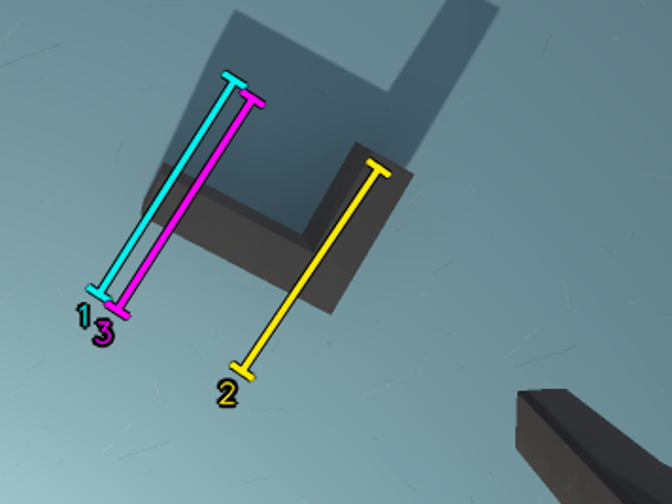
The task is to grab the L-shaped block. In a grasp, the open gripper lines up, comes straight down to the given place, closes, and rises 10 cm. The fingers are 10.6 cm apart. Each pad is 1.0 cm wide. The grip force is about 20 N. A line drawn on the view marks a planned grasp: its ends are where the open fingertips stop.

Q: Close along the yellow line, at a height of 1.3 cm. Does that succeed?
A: No.
